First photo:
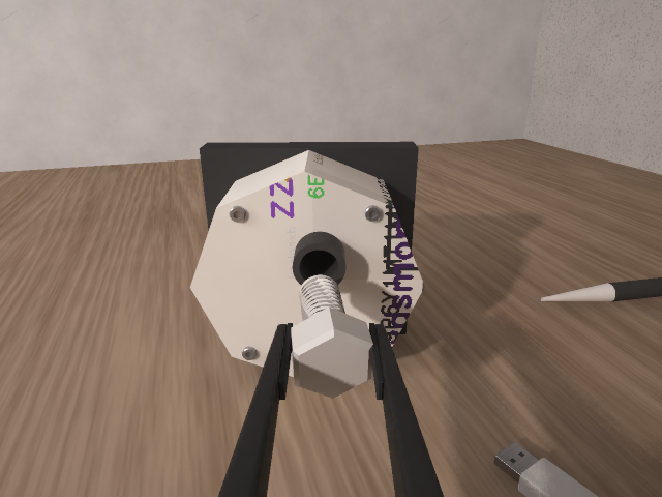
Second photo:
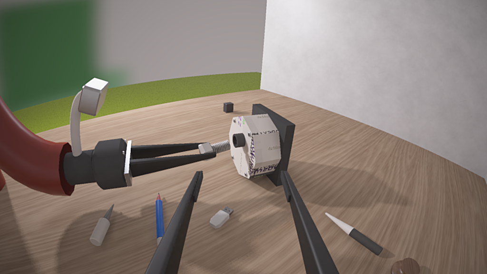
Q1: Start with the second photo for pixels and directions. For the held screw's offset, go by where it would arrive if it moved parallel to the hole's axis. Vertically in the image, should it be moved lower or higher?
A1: Higher

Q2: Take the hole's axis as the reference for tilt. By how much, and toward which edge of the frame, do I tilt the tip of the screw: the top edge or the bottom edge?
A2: 8° toward the bottom edge

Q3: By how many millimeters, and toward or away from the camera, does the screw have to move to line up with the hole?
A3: 2 mm toward the camera.

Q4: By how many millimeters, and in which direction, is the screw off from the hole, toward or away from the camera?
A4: 2 mm away from the camera

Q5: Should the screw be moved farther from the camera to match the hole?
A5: No

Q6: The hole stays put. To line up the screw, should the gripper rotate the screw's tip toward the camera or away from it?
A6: Rotate the tip 4° toward the camera.

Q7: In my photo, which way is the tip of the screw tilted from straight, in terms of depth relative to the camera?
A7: Away from the camera

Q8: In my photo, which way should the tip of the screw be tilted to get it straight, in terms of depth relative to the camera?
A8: Toward the camera
